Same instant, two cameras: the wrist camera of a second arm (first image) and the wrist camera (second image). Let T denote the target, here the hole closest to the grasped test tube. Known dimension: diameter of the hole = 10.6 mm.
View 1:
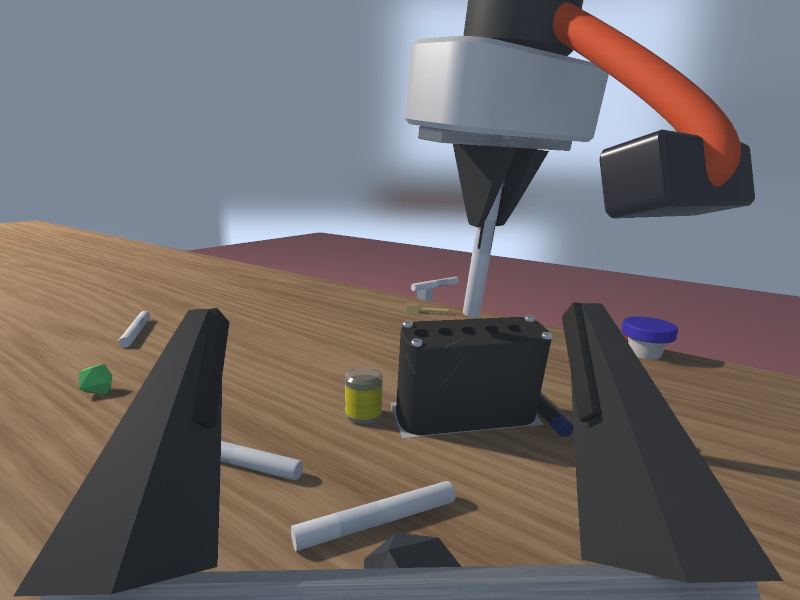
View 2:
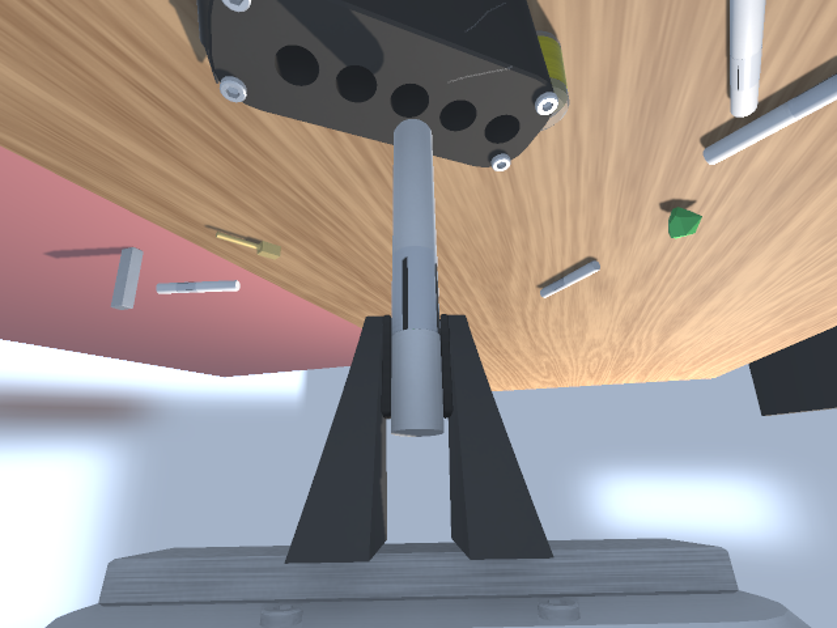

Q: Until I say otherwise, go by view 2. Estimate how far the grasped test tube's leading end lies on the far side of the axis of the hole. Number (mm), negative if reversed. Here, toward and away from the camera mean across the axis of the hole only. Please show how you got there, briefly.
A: View 2: tip at [412, 133], hole at [409, 101]
View 1: tip at [471, 314], hole at [470, 330]
Let g be the gap along the axis, d the offset away from view 2's camera, and s the offset to the right in view 2
s ≈ 0.0 mm
In view 2 it looks 7.5 mm out along the axis: 0.63 g + 0.78 d = 7.5
In view 1 it looks 9.7 mm out along the axis: 0.9 g + 0.29 d - 0.33 s = 9.7
Solving: g = 10.4 mm, d = 1.2 mm
Final answer: +1.2

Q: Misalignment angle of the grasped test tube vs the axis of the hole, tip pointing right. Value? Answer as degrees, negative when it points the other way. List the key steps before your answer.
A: Tip at [412, 133]
50 mm back along its center line: [415, 304]
If it were straight, that would be at [429, 303]
The difference has a component of 13.7 px left
At about 4.64 px/mm, that's 13.7 / 4.64 = 3.0 mm
Its back end leans asin(3.0 / 50) = 3° that way, so its tip points right
Final answer: +3
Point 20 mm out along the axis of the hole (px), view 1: [474, 300]
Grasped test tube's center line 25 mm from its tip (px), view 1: [477, 274]
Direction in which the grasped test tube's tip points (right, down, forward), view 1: [-0.10, 0.92, 0.37]
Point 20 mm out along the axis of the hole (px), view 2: [415, 156]
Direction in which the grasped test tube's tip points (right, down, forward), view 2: [-0.02, -0.91, 0.41]
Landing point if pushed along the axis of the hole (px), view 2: [410, 105]
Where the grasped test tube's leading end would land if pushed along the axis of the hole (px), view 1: [469, 329]

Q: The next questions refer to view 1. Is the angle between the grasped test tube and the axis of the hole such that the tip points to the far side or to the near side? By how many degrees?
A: 2° to the near side

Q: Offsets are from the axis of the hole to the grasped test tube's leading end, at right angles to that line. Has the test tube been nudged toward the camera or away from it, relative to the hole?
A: Away from it
